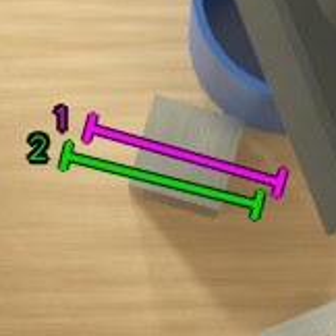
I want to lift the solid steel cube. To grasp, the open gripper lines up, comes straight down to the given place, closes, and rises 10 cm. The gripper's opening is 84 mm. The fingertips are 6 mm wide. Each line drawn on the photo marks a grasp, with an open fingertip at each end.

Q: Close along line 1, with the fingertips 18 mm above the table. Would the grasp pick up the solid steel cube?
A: Yes
